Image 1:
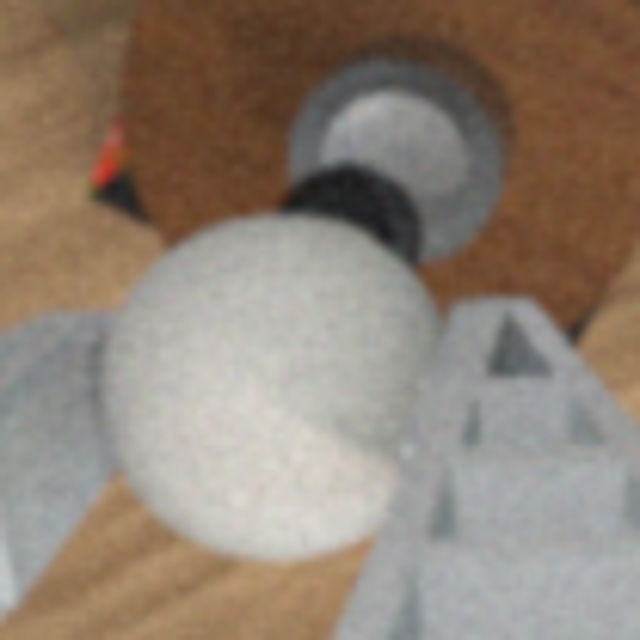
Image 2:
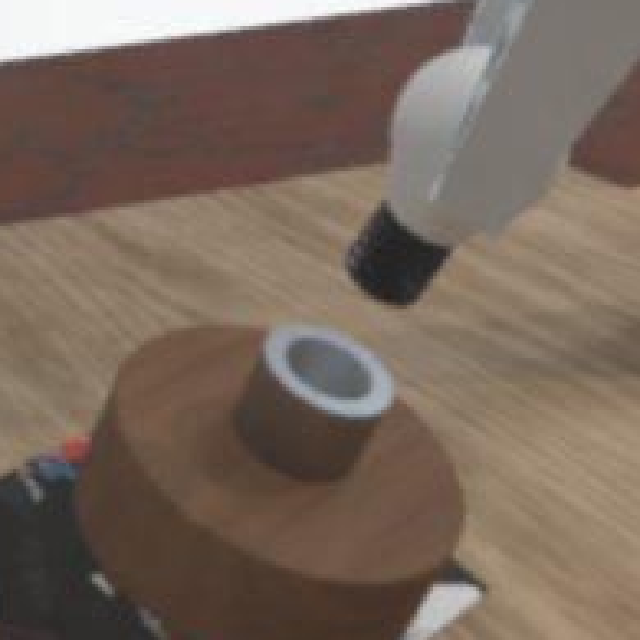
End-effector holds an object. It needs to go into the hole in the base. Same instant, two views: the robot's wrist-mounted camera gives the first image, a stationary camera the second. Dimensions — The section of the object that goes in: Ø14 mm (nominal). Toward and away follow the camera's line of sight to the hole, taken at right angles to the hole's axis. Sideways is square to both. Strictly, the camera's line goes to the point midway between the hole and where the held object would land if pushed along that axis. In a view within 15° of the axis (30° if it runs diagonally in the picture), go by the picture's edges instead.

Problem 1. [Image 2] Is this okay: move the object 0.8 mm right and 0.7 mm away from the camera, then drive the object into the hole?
No. That move goes the wrong way. Swing the object's back end 7° left, pivoting on its leading end. Move the object 0.8 mm left and 0.7 mm away from the camera. Then push it straight in.
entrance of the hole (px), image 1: (395, 164)
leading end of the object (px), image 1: (353, 226)
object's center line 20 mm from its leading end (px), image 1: (309, 325)
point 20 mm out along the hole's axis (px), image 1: (361, 221)
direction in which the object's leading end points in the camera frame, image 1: [0.01, -0.46, 0.89]
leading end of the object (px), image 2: (379, 279)
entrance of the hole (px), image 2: (329, 368)
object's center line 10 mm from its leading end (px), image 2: (412, 233)
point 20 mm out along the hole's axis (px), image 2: (377, 274)
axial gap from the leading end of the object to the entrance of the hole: 19.7 mm
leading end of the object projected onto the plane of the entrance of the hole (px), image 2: (332, 373)
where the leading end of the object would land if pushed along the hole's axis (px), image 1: (388, 171)
